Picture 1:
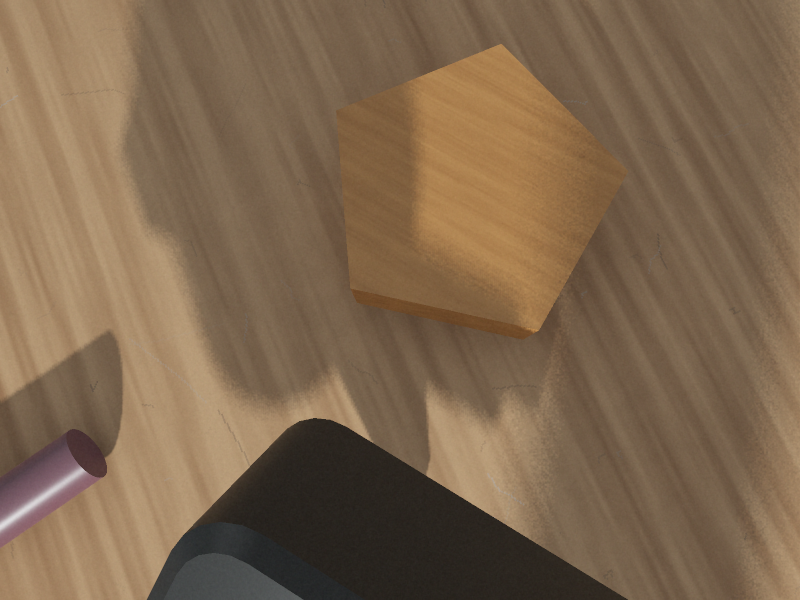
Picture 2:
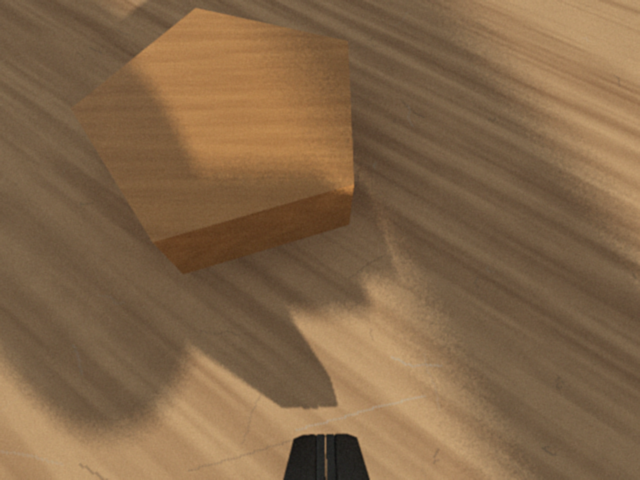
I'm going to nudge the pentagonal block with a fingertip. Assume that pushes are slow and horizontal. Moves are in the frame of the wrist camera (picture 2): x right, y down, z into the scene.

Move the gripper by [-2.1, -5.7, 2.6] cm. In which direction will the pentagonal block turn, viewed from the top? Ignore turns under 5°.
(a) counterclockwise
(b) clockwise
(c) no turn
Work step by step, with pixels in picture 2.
The push goes from [325, 438] to [254, 203].
In picture 2, it goes mostly up.
The center of mass is at [233, 133]. Projected to the push's height, it's at [237, 145].
The push's line passes through the center of mass.
Pushing up, through the center of mass, slides it with almost no turn.
Answer: c
